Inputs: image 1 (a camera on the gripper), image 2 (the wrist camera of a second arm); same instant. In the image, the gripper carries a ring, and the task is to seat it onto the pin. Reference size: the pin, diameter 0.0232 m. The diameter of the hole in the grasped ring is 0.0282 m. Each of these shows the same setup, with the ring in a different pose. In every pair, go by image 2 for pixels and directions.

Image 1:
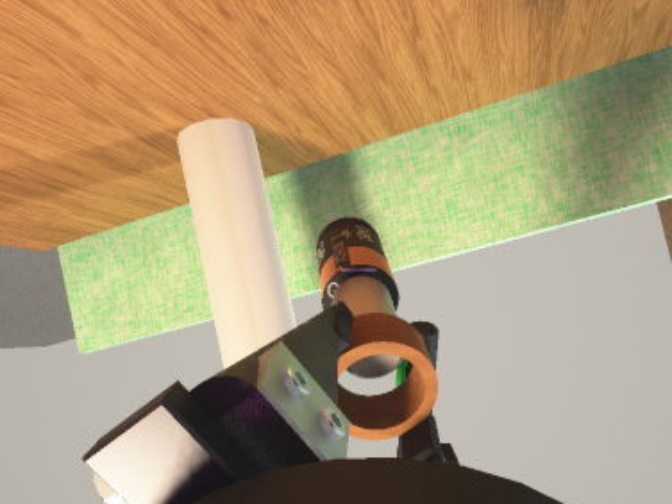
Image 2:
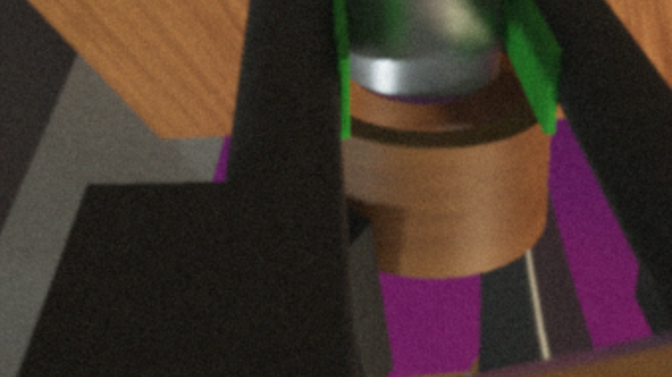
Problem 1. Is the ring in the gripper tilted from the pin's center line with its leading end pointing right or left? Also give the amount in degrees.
0°
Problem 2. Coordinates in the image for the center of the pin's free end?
(419, 75)

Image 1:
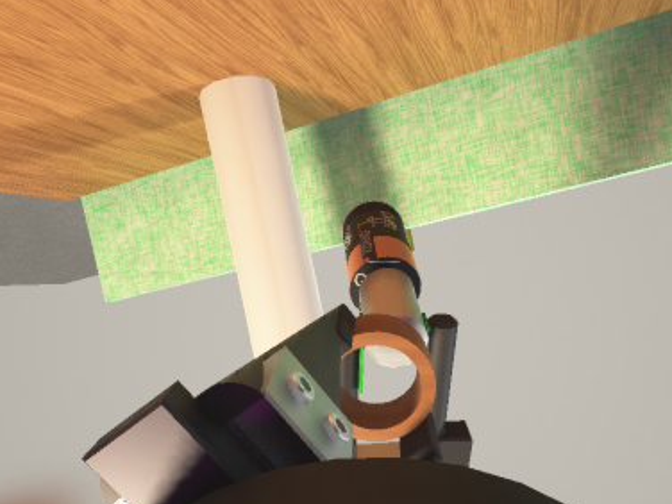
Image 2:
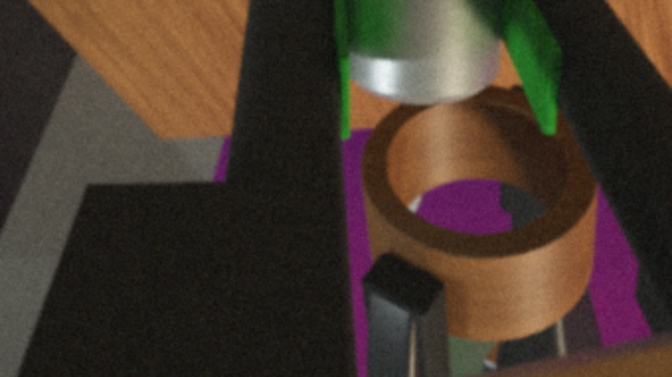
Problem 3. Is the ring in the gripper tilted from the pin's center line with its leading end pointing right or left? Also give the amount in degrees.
left, 3°
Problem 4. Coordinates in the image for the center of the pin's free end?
(419, 75)

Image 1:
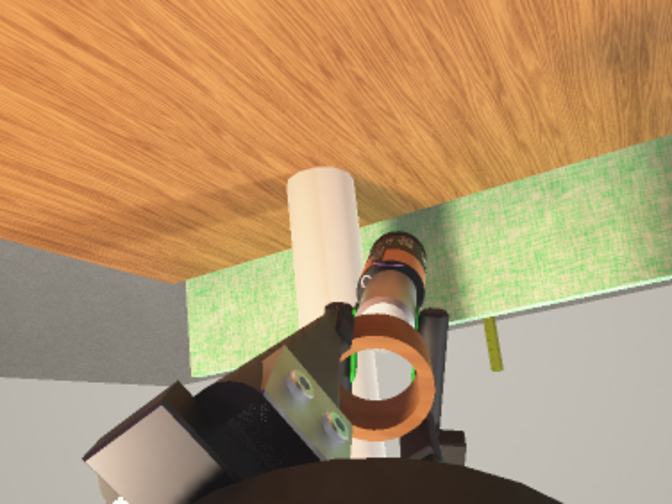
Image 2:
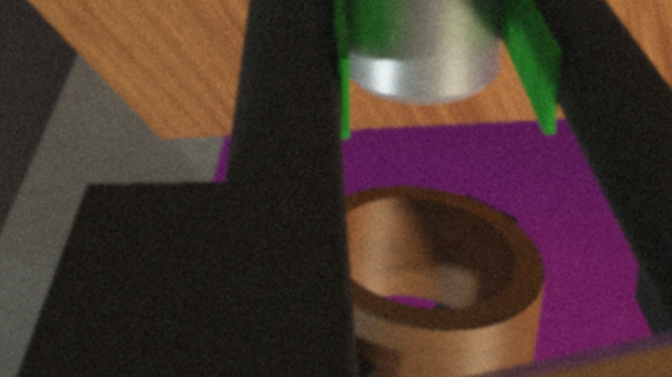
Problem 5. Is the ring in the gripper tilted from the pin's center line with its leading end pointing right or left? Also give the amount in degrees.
right, 4°
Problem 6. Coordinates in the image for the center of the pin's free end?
(419, 75)

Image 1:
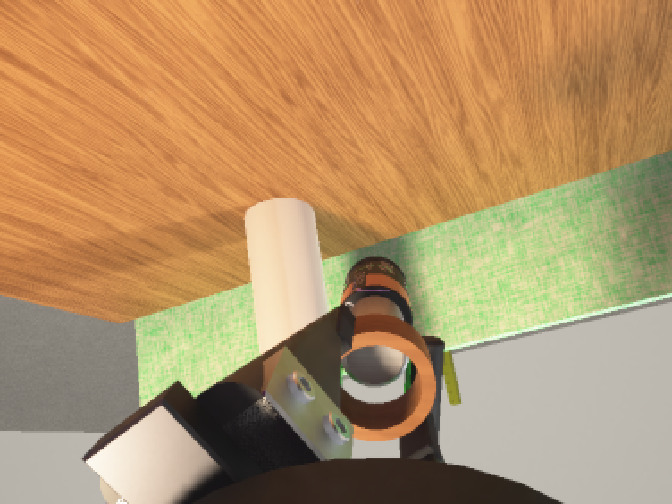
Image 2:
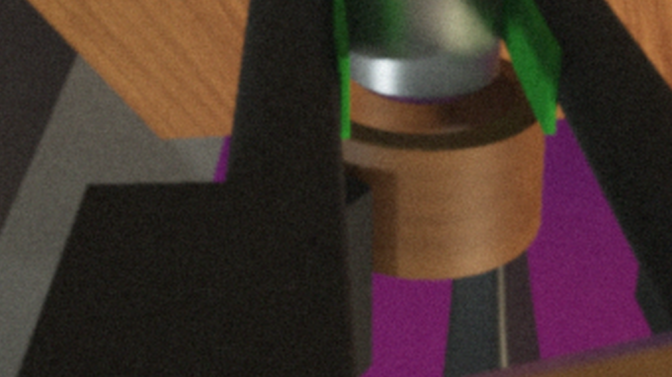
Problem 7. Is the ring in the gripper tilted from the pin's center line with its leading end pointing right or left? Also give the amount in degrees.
0°
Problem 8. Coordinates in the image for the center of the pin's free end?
(419, 75)
